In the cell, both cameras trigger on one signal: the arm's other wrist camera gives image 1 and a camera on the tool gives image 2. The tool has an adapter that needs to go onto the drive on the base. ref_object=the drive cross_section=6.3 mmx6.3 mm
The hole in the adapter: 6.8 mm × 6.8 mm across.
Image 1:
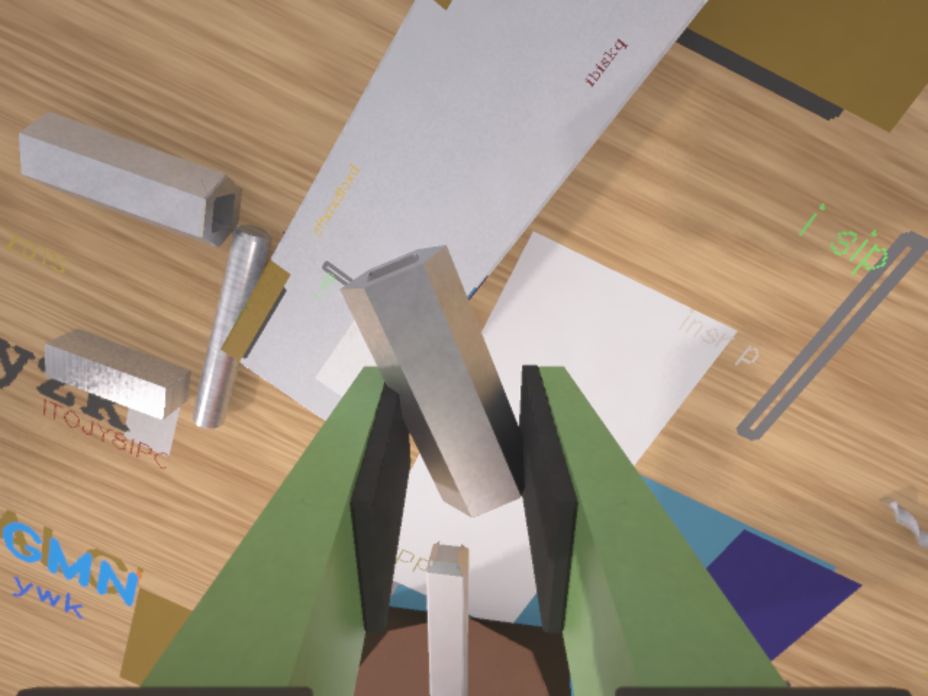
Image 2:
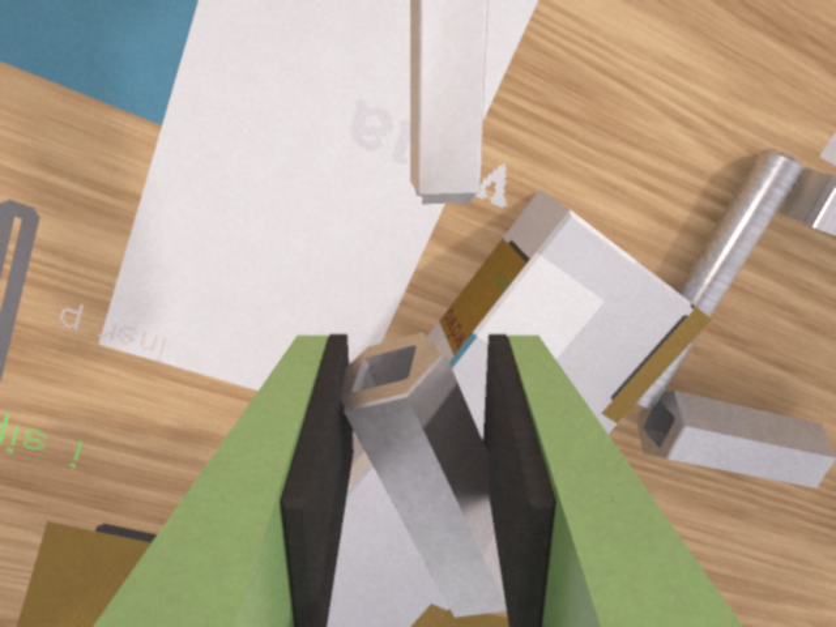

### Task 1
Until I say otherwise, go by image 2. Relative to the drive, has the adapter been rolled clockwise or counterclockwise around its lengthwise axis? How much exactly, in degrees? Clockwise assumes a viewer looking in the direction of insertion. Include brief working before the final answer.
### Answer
Across its leading end, its midline runs from (331, 381) to (441, 353)
Matched to the drive, that would run from (329, 391) to (440, 344)
So it's rolled about 17° counterclockwise
So: counterclockwise, 17 degrees
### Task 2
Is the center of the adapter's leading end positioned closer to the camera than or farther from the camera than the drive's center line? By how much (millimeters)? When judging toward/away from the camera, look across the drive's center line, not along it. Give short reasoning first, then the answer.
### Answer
Image 2: leading end at (384, 368), drive at (443, 199)
Image 1: leading end at (489, 483), drive at (447, 553)
Let g be the gap along the axis, d the offset away from image 2's camera, and s the offset to the right in image 2
s ≈ -6.3 mm
In image 2 it looks 18.4 mm out along the axis: 0.97 g - 0.23 d - 0.01 s = 18.4
In image 1 it looks 9.3 mm out along the axis: 0.7 g + 0.72 d + 0.03 s = 9.3
Solving: g = 17.9 mm, d = -4.2 mm
So: closer, 4.2 mm
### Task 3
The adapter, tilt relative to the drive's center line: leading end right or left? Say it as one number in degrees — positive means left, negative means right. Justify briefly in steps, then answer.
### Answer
Leading end at (384, 368)
30 mm back along its center line: (473, 550)
If it were straight, that would be at (388, 571)
The difference has a component of 84.6 px right
At about 7.68 px/mm, that's 84.6 / 7.68 = 11.0 mm
Its tail end leans asin(11.0 / 30) = 22° that way, so its leading end points left
So: +22
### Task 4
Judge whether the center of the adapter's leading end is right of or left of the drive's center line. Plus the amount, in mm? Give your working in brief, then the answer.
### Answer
Leading end at (384, 368), drive at (443, 199)
Gap along the axis ≈ 17.9 mm
Pushed straight on, it lands at (381, 208)
Its miss has a component of 61.5 px left
Scale that way ≈ 9.81 px/mm
Offset = 61.5 / 9.81 = 6.3 mm
So: left, 6.3 mm
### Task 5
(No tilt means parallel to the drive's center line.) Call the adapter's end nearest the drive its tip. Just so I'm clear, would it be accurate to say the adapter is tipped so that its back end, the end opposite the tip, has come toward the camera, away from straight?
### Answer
No
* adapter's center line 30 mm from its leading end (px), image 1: (406, 297)
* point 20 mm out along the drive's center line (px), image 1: (446, 454)
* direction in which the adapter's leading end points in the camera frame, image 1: [0.36, 0.87, 0.34]
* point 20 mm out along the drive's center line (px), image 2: (439, 366)
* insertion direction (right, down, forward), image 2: [0.00, -0.91, -0.40]
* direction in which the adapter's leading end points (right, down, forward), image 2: [-0.36, -0.83, -0.42]
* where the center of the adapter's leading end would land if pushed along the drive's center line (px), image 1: (486, 574)
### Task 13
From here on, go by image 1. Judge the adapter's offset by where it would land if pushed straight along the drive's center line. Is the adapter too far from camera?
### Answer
No
